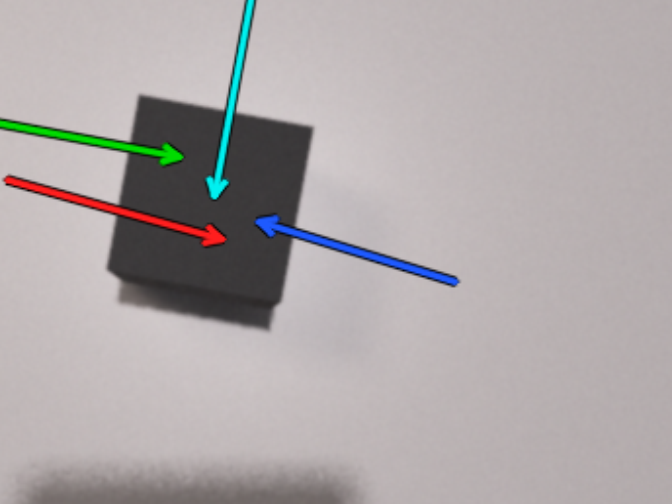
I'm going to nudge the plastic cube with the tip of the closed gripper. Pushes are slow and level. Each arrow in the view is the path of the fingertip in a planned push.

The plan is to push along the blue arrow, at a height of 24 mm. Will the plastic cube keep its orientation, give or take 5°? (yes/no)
yes
